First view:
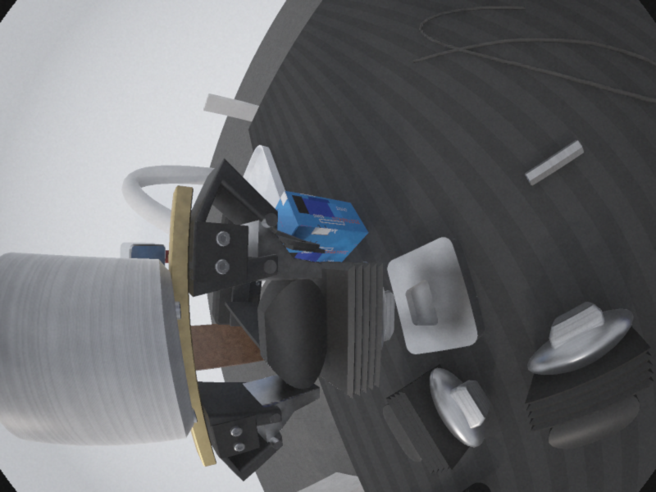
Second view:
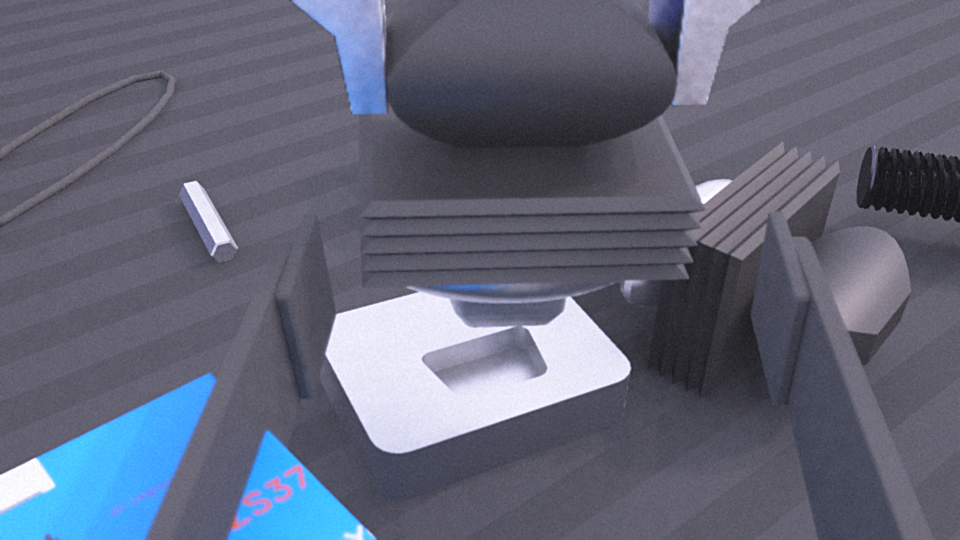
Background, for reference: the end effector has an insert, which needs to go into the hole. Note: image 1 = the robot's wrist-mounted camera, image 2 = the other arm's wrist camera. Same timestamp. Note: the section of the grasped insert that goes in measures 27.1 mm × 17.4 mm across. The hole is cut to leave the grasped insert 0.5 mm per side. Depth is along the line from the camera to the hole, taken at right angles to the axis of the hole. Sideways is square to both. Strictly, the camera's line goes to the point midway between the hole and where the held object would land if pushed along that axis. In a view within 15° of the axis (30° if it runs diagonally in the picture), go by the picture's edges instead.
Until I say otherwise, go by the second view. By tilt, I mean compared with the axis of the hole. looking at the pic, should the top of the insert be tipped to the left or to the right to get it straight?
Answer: left
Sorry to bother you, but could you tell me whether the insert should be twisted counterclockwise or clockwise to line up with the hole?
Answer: Counterclockwise
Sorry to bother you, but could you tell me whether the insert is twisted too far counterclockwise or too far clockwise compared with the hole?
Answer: Clockwise
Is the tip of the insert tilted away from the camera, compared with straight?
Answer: Yes
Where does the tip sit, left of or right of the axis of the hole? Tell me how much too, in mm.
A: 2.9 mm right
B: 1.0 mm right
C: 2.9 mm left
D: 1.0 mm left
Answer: A
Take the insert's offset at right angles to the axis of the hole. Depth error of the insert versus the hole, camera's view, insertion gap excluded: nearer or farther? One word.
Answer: nearer
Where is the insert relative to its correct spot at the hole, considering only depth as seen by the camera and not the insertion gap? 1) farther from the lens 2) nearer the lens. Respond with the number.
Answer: 2
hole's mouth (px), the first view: [420, 305]
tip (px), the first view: [384, 312]
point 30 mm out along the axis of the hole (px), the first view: [391, 313]
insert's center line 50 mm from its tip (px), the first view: [305, 329]
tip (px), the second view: [504, 303]
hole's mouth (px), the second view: [489, 362]
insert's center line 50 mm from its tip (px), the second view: [523, 92]
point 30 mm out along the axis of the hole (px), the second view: [493, 256]
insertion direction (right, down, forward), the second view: [-0.02, 0.82, 0.57]
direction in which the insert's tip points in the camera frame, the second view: [-0.05, 0.77, 0.64]
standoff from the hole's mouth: 24.2 mm
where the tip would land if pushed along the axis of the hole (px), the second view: [500, 388]
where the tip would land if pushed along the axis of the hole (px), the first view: [408, 306]
